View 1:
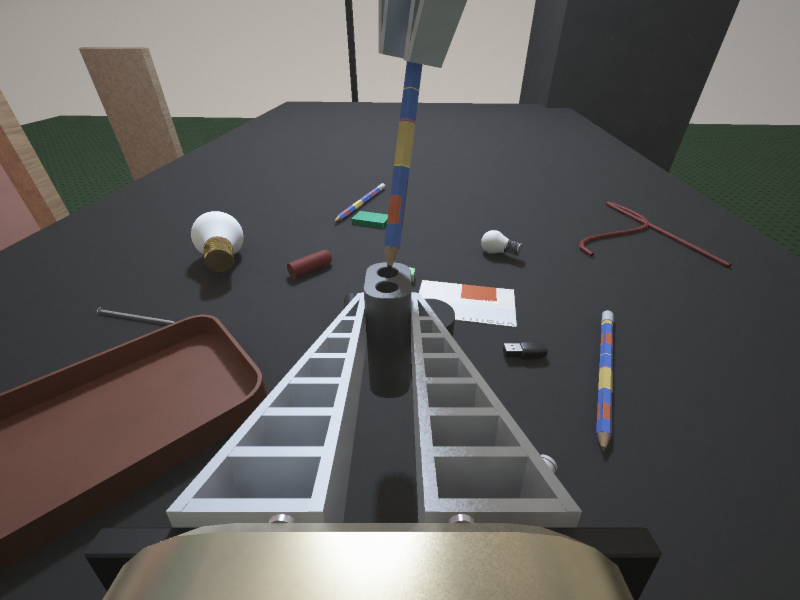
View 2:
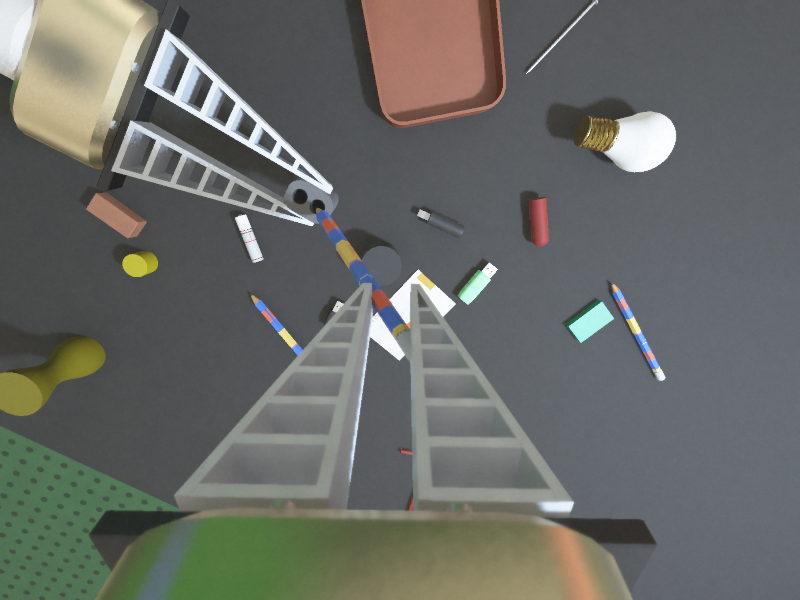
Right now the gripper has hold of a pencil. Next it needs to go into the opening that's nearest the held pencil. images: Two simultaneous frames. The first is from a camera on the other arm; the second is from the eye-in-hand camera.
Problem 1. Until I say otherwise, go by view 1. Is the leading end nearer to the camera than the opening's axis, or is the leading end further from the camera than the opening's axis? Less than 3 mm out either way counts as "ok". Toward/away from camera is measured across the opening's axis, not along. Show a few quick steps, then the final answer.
Leading end at (389, 271), opening at (387, 272)
Gap along the axis ≈ 0.4 mm
Pushed straight in, it lands at (389, 272)
Its miss has a component of 0.1 px nearer to the camera
Scale that way ≈ 1.07 px/mm
Offset = 0.1 / 1.07 = 0.1 mm
Answer: ok
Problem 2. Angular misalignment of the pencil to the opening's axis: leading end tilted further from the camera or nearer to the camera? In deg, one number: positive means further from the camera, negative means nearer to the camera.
-32
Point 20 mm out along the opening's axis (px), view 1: (387, 232)
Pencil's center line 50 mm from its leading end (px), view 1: (402, 163)
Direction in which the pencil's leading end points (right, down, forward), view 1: [-0.12, 0.99, 0.04]
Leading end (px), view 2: (316, 207)
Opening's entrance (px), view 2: (317, 206)
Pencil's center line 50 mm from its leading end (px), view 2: (343, 247)
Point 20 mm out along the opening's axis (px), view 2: (313, 209)
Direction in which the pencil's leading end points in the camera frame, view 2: [-0.46, -0.62, 0.64]
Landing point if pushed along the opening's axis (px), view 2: (316, 207)
